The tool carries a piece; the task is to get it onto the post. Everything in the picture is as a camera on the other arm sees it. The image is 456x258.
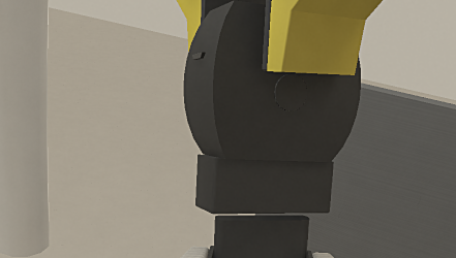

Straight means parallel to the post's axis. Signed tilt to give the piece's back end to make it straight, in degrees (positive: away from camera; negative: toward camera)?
-5°

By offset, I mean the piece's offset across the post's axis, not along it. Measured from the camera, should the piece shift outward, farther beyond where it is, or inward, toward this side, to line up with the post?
Outward
